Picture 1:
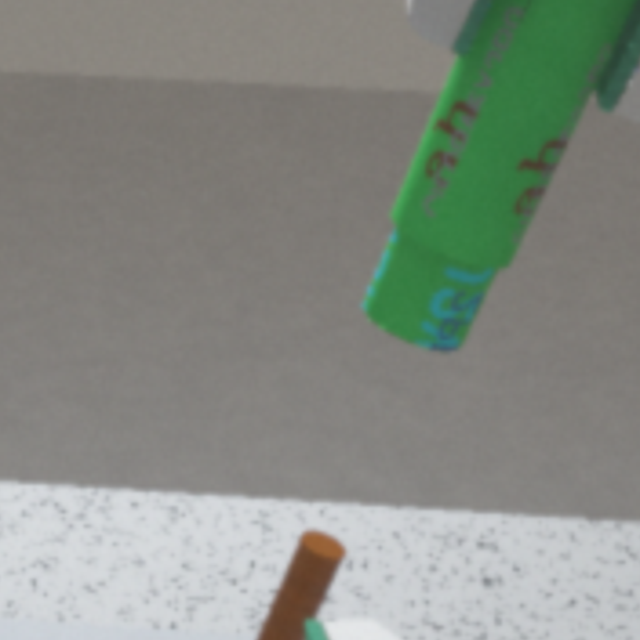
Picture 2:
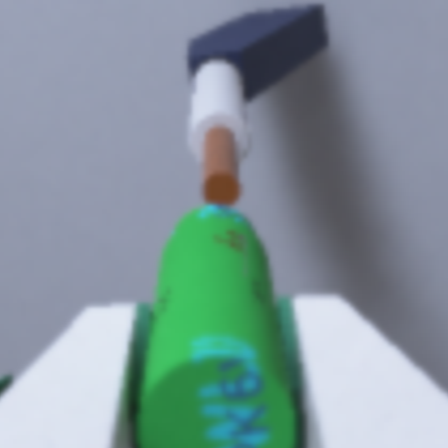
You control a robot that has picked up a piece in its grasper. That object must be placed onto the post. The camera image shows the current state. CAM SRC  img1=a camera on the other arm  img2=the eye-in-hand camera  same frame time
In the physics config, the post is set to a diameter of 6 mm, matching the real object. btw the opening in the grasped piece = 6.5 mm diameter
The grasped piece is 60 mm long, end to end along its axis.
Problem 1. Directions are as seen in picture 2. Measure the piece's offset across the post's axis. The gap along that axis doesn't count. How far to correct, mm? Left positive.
-1.1 mm

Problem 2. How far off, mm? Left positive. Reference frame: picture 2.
1.1 mm

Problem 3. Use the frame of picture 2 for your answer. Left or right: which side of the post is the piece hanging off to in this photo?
left
